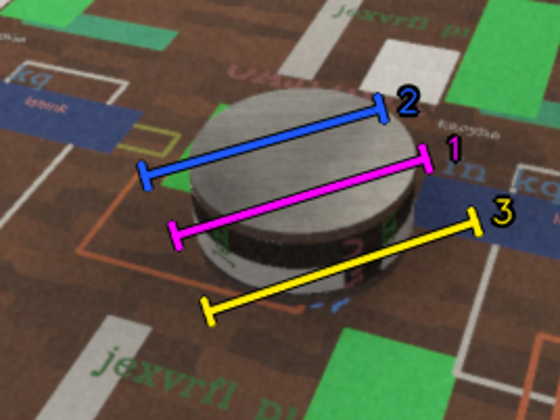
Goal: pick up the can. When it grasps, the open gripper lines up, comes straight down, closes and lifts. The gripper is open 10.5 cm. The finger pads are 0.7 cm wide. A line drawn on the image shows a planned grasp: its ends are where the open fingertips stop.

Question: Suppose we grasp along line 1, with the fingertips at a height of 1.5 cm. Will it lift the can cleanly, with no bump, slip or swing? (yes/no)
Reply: yes
